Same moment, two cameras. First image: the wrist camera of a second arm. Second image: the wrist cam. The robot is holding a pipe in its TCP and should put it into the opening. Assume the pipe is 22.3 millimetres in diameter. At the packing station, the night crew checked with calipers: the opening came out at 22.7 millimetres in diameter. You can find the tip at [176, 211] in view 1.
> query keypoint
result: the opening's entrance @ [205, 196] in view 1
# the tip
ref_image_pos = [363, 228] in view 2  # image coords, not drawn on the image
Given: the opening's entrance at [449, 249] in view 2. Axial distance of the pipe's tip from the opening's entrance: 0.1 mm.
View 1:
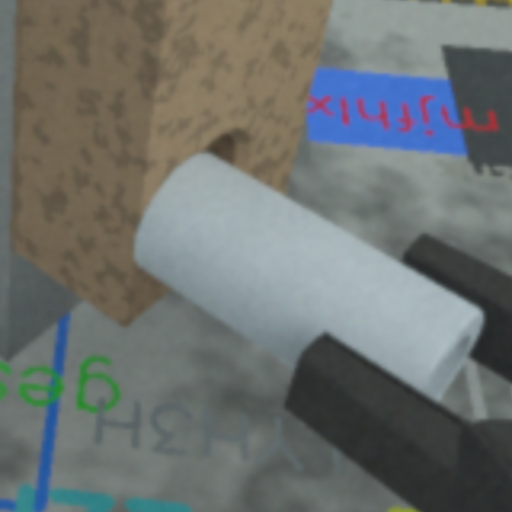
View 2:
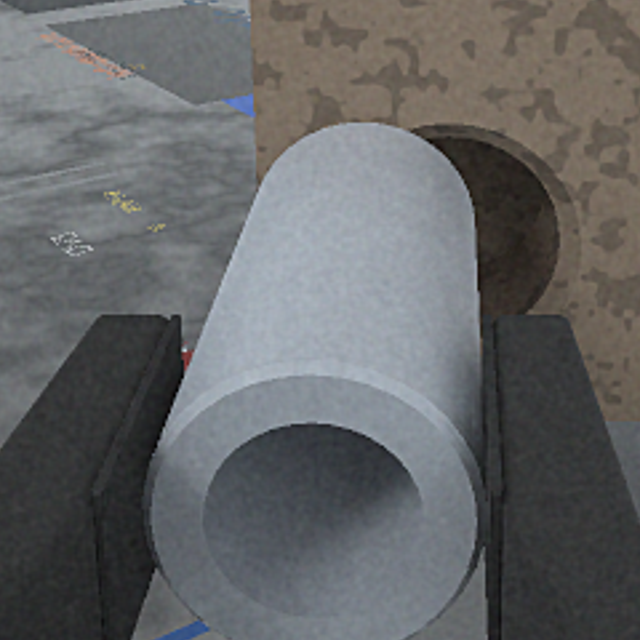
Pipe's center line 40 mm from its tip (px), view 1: [387, 341]
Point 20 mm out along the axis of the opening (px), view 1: [302, 255]
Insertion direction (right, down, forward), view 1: [-0.71, -0.48, 0.51]
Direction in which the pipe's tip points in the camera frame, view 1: [-0.71, -0.48, 0.51]
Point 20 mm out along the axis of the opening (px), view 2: [448, 342]
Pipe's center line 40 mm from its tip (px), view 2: [327, 445]
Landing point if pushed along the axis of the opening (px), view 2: [363, 227]
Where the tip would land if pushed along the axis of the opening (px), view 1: [176, 211]

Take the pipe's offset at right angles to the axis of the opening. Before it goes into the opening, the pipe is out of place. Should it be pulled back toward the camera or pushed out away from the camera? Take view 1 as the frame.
Pushed out

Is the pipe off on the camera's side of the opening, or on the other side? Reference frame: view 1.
the camera's side

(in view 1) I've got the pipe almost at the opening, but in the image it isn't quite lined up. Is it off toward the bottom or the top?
bottom

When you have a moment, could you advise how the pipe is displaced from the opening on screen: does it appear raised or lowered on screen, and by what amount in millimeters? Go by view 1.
Lowered, 5 mm

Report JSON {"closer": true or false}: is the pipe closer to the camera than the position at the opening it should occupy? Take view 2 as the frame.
{"closer": true}
